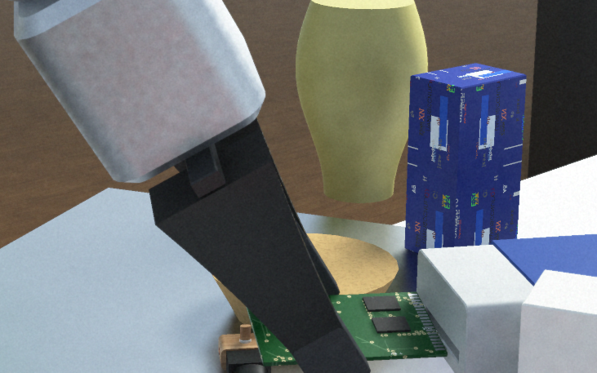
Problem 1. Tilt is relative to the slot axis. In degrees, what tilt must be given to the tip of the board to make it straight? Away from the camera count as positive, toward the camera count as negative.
-2°

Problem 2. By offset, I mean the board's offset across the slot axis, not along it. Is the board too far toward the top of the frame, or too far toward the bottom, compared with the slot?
Too far toward the top

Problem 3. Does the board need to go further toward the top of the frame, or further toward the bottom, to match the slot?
Further toward the bottom

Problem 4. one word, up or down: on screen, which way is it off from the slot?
up

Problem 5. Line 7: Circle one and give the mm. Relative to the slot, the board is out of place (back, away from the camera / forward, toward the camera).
Back, away from the camera, 9 mm

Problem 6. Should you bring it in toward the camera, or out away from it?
In toward the camera

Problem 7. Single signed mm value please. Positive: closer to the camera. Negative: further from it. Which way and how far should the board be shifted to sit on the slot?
9

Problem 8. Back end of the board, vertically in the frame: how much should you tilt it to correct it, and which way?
2°, down
